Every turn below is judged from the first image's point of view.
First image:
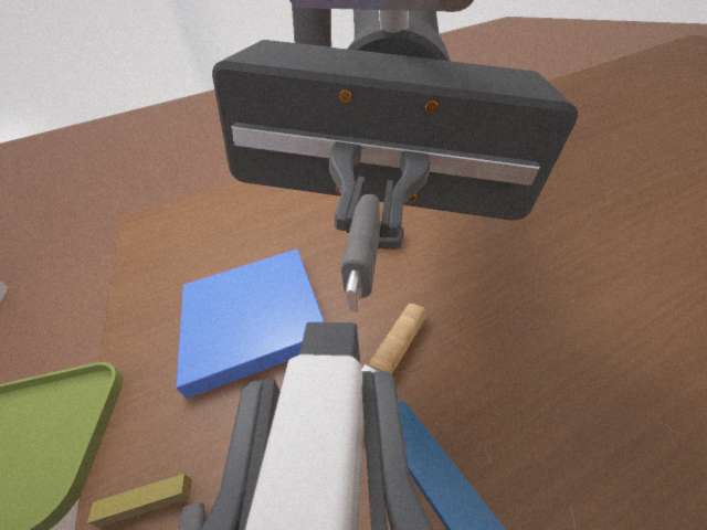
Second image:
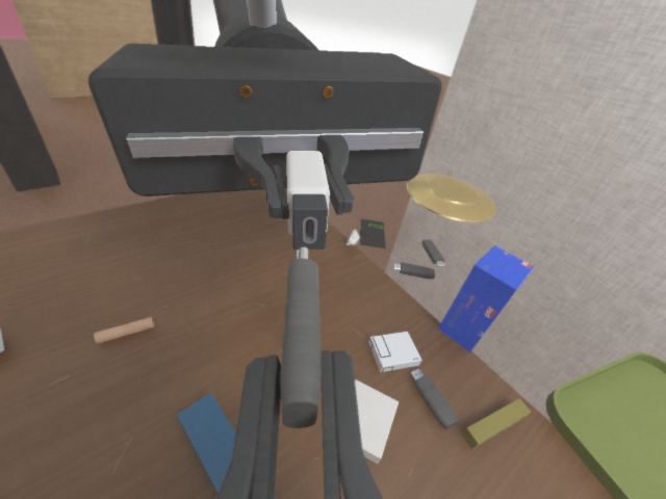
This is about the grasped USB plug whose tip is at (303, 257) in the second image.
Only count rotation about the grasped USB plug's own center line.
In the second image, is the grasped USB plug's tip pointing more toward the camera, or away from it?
away
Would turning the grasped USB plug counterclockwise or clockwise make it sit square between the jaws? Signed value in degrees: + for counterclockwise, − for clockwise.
-10
